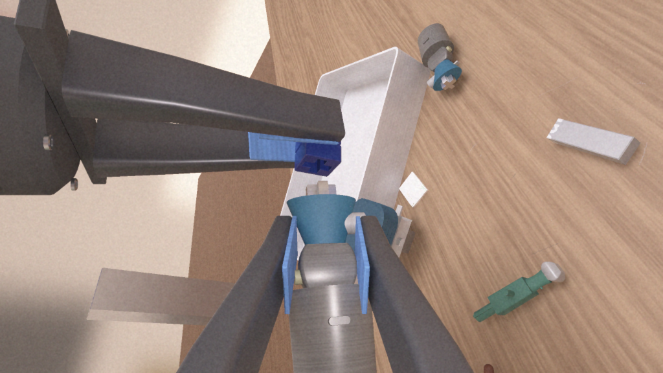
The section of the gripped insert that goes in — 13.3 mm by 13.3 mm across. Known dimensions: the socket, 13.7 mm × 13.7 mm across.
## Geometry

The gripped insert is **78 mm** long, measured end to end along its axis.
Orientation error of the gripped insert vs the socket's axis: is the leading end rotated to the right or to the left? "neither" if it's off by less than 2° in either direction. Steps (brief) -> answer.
Leading end at (320, 186)
50 mm back along its center line: (329, 299)
If it were straight, that would be at (319, 299)
The difference has a component of 10.3 px to the right
At about 2.47 px/mm, that's 10.3 / 2.47 = 4.2 mm
Its back end leans asin(4.2 / 50) = 5° that way, so its leading end points to the left
Answer: Left

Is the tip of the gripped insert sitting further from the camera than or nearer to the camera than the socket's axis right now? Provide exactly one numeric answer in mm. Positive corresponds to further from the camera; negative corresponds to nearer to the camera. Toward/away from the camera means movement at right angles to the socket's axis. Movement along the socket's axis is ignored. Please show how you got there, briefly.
Leading end at (320, 186), socket at (317, 166)
Gap along the axis ≈ 10.8 mm
Pushed straight in, it lands at (320, 165)
Its miss has a component of 1.3 px nearer to the camera
Scale that way ≈ 0.98 px/mm
Offset = 1.3 / 0.98 = 1.3 mm
Answer: -1.3

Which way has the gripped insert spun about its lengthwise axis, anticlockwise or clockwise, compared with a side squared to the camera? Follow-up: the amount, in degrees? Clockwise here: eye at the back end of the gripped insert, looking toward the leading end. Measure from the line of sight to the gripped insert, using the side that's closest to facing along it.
Clockwise, 11°

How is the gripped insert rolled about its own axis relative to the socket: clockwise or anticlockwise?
Anticlockwise

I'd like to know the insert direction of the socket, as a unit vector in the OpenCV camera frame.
[-0.01, -0.91, 0.41]

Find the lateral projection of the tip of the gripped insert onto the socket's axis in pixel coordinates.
(317, 187)
